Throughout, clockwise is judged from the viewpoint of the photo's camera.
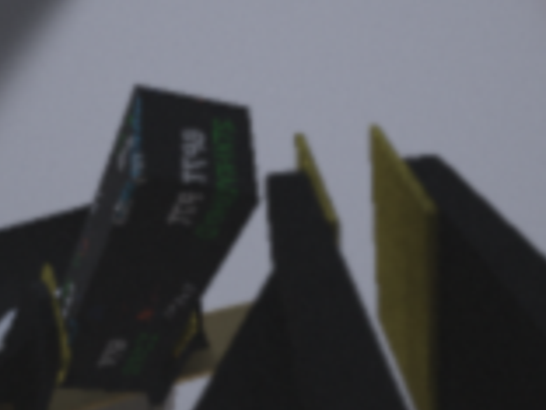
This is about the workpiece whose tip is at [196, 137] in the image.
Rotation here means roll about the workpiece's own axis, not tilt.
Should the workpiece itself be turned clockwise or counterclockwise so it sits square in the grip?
Counterclockwise
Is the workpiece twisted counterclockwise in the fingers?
No
